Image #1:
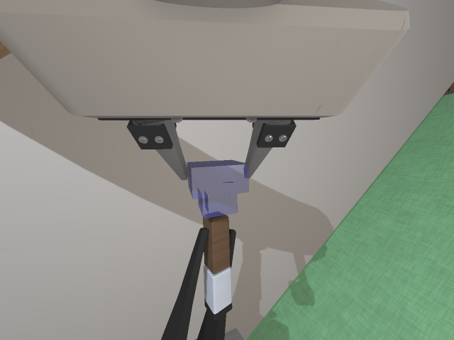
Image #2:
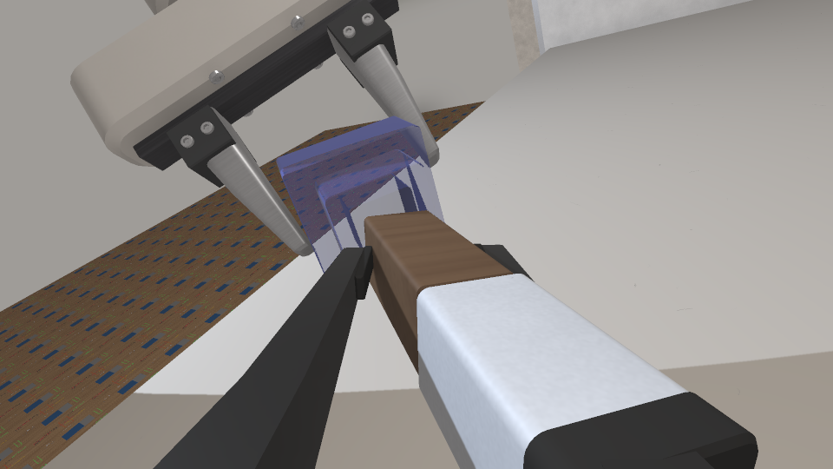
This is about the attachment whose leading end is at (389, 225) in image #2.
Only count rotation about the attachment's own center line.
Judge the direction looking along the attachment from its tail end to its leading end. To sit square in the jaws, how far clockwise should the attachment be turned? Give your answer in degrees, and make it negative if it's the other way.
15
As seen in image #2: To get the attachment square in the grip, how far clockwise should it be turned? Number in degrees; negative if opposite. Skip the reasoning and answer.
-15
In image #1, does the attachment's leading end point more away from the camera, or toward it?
Away
